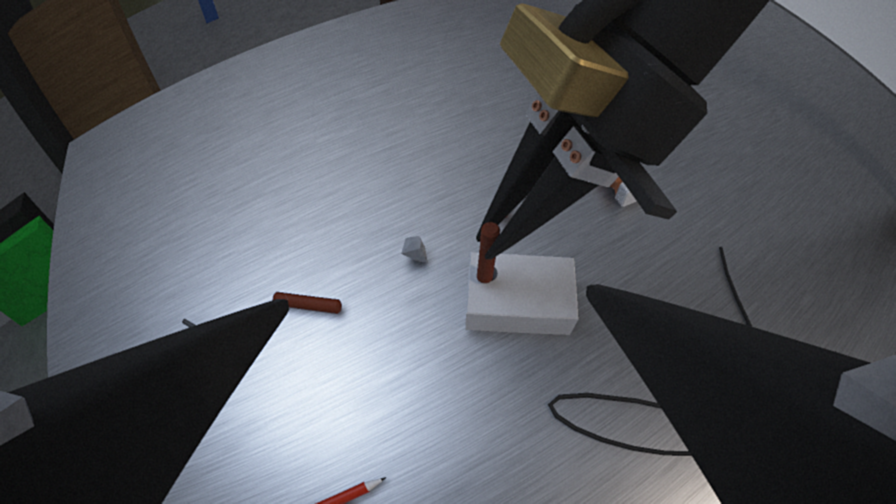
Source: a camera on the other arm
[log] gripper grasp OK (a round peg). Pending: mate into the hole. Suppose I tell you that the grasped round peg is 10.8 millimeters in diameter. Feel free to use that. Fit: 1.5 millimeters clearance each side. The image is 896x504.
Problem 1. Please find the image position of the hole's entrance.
(487, 272)
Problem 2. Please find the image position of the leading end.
(484, 277)
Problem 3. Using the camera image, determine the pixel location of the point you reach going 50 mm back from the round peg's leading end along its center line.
(490, 231)
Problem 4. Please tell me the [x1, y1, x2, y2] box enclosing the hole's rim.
[477, 264, 497, 281]
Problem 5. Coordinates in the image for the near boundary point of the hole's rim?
(486, 281)
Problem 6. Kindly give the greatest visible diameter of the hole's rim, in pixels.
20 px
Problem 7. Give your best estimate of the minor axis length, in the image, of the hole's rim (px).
17 px
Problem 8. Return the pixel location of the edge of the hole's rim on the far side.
(488, 264)
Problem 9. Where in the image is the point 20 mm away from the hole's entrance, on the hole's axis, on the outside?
(489, 256)
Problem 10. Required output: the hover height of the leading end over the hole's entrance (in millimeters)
2.0 mm
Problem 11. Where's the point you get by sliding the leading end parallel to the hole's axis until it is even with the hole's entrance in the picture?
(484, 279)
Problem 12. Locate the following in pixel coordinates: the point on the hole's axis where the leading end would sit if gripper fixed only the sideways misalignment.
(487, 271)
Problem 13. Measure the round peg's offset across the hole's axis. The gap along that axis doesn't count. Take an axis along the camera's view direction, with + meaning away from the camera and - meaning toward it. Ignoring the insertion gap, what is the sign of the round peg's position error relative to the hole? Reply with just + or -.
-
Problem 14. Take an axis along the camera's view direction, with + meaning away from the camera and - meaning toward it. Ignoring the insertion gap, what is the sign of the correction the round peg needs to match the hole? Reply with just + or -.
+
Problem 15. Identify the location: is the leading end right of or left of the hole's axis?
left
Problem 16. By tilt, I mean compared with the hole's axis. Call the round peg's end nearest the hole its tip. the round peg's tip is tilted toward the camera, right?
yes
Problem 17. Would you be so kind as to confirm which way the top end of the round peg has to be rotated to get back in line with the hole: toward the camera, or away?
Toward
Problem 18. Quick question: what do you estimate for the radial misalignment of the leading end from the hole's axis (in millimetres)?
5.5 mm
